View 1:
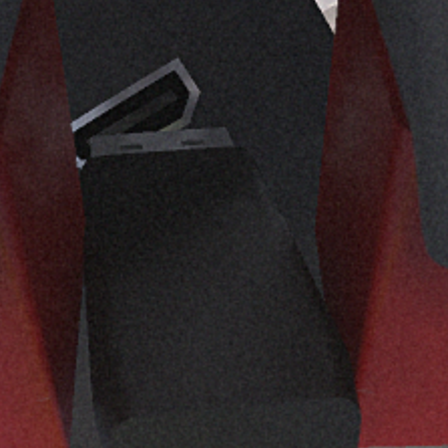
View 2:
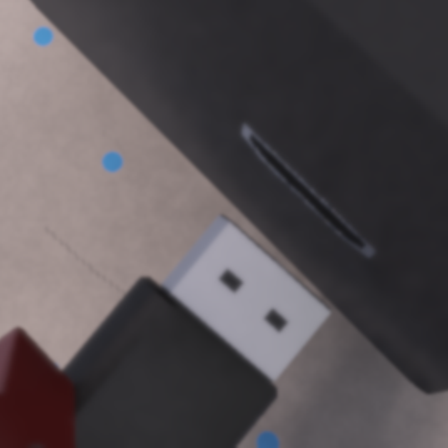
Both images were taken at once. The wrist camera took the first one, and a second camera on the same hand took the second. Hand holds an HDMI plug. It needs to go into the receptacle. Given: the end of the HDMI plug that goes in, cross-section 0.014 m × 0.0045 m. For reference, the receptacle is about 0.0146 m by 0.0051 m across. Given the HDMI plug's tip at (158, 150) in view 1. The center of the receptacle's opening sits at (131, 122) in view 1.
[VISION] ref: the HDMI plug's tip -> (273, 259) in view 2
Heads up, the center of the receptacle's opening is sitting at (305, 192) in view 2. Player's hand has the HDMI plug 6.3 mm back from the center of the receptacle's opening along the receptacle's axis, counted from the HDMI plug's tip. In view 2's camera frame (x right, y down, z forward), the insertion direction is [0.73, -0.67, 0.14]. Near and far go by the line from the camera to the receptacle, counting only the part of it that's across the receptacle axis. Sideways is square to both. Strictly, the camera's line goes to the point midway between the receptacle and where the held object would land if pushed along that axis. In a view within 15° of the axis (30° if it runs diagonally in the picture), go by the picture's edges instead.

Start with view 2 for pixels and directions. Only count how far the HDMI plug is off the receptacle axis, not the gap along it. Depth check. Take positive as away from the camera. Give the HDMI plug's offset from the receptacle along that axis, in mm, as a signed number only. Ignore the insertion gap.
+2.6
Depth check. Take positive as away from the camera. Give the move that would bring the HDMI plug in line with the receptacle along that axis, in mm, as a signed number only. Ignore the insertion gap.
-2.6
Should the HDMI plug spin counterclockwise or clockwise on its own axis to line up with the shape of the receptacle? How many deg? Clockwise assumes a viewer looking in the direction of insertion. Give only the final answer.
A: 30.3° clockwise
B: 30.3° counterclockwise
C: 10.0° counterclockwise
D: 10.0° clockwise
B
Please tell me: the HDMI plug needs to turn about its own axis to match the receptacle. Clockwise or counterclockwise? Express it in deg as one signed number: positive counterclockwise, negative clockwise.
30.3
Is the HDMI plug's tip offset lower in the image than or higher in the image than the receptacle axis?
Lower
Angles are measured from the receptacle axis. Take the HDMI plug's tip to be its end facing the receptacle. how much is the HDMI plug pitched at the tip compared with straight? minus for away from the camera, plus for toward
+4.8°
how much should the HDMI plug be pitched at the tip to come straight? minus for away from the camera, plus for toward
-4.8°
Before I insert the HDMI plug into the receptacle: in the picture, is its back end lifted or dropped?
Dropped
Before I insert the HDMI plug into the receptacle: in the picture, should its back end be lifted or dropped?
Lifted
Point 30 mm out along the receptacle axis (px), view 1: (109, 234)
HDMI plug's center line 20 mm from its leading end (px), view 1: (180, 233)
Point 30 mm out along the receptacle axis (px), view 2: (76, 417)
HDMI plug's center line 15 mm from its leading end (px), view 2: (172, 380)
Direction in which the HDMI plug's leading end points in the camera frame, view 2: [0.65, -0.75, 0.08]
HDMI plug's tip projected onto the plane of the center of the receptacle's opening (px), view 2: (319, 213)
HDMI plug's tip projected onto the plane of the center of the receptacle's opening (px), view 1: (160, 131)
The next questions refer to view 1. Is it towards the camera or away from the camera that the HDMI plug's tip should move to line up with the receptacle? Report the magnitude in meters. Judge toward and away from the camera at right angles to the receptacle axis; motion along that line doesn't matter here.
Towards, 0.0007 m
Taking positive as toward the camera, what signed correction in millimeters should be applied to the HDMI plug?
+0.7 mm
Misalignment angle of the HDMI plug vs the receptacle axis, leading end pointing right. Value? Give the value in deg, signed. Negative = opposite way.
-7.3
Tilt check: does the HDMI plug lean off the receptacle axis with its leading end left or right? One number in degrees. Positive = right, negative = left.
-7.3
